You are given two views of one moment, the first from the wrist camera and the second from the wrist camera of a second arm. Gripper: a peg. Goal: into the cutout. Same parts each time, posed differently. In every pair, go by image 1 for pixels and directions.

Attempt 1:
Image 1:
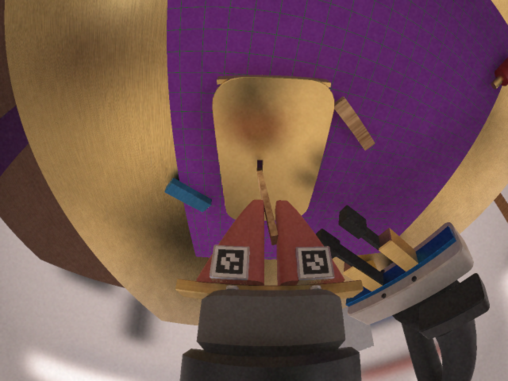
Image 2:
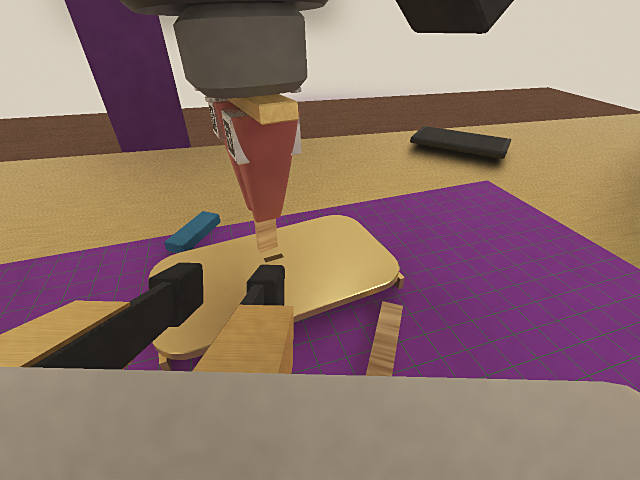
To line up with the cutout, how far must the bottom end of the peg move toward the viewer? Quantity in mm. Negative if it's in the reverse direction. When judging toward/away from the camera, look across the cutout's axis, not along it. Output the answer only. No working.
+2.7

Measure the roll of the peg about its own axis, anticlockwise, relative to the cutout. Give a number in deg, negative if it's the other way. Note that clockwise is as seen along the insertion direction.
+6

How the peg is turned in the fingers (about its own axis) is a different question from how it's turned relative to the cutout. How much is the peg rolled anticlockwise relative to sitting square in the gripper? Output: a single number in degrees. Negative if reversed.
+6

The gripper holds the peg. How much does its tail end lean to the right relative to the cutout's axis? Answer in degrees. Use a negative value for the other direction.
+6

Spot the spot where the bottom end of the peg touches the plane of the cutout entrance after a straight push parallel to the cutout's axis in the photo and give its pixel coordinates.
[259, 169]

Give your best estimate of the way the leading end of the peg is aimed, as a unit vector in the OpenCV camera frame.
[-0.13, -0.71, 0.69]

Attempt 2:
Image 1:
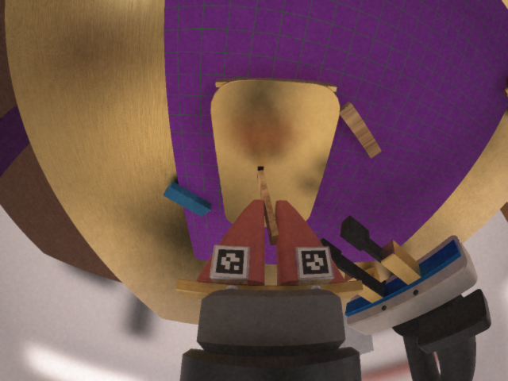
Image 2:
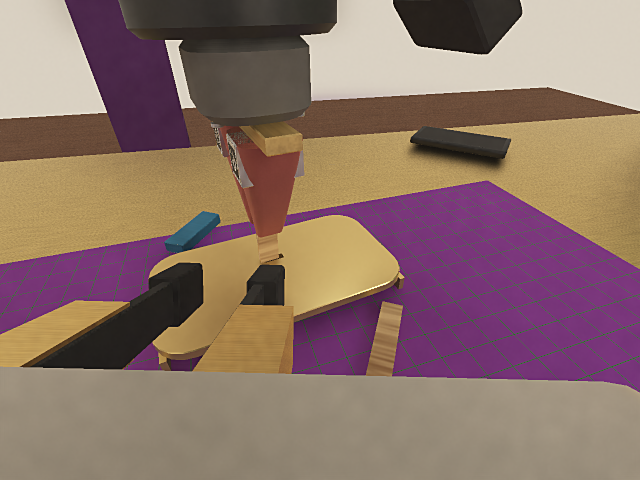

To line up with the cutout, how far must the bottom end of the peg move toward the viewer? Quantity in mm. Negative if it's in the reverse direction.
+2.8

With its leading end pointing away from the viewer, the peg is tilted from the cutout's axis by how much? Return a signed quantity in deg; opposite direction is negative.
-1

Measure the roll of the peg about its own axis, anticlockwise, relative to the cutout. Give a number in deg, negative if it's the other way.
0

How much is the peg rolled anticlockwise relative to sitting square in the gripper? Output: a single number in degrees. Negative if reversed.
0

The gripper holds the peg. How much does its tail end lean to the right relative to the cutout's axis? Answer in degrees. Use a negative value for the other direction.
+8

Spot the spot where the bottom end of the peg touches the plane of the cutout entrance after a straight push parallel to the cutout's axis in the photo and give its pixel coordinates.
[260, 175]

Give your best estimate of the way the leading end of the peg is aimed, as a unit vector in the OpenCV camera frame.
[-0.13, -0.72, 0.68]
